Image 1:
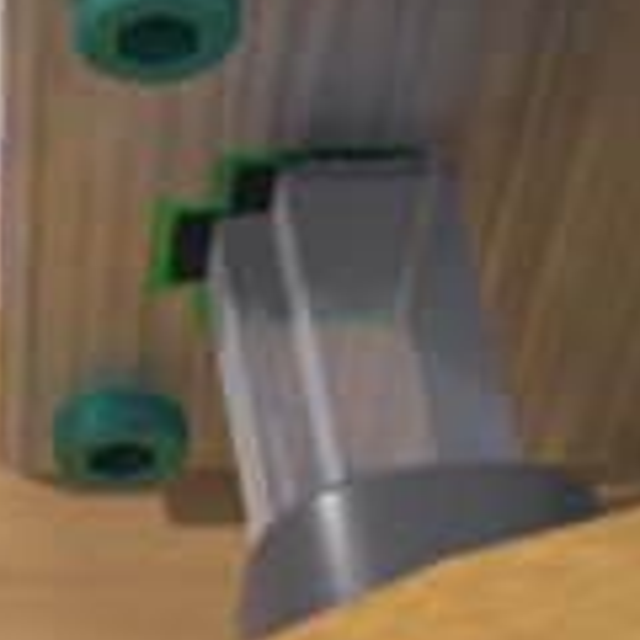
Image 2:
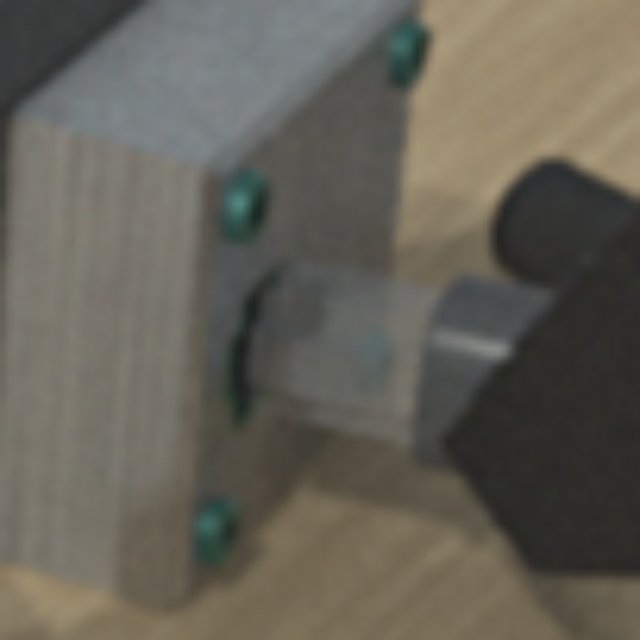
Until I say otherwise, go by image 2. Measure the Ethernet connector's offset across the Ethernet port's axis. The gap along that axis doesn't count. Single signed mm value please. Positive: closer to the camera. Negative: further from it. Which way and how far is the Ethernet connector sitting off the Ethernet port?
-0.6

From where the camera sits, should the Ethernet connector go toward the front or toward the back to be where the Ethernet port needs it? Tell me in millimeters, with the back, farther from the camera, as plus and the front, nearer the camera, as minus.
-0.6 mm

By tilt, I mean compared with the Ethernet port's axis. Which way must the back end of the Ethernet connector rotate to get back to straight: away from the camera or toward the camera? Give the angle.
Toward the camera, 5°

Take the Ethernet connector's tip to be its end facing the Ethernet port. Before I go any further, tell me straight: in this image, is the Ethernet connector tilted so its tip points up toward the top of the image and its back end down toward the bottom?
No

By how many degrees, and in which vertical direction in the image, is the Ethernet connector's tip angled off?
3° down

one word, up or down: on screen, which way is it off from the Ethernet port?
up

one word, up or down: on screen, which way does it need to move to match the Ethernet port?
down
